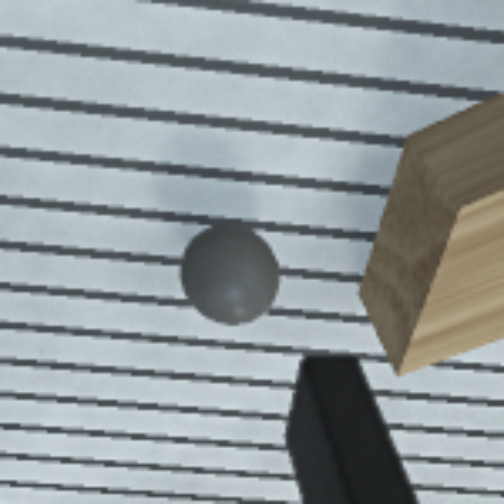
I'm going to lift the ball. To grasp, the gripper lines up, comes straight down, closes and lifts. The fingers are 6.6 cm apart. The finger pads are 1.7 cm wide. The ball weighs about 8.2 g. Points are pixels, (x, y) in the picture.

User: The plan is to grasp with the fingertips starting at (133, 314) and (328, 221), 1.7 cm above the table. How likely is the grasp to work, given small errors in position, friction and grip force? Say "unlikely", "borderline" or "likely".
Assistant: borderline
